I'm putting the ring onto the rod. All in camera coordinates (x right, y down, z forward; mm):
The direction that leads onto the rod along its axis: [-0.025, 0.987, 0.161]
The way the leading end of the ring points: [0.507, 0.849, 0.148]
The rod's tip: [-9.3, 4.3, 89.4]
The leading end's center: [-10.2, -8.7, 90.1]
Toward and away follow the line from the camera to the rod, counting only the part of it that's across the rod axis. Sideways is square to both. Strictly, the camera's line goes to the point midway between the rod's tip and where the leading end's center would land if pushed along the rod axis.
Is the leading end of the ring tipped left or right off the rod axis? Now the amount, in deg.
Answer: Right, 32°

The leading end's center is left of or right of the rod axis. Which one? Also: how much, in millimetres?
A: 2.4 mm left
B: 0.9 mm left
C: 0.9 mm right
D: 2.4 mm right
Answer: B

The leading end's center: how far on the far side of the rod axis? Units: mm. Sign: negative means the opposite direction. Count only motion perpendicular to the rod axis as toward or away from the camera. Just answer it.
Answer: 2.9
